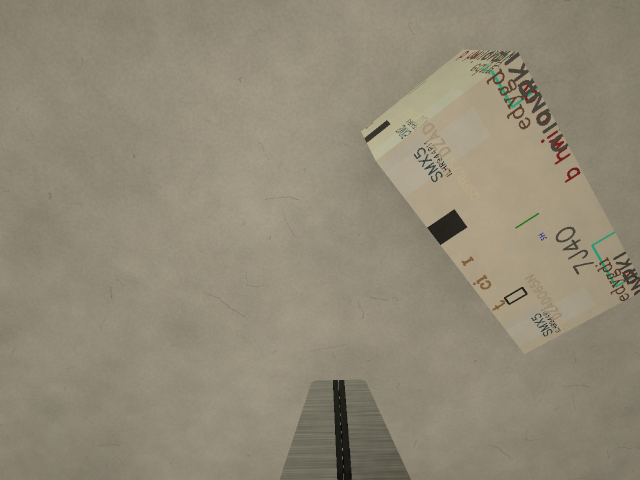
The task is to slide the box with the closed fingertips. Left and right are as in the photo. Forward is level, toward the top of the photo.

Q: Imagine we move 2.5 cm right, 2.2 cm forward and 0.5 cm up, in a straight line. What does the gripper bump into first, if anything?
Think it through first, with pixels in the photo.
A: Path of the gripper's tip: (338, 383) to (425, 342)
Height above the table: 2.9 cm to 3.4 cm
Nothing is in the way.
Answer: Nothing

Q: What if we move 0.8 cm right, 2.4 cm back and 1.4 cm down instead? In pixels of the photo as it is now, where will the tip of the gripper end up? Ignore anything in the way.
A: (355, 401)

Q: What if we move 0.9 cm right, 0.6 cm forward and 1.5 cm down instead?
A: (363, 339)

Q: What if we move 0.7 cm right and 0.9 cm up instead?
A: (362, 405)
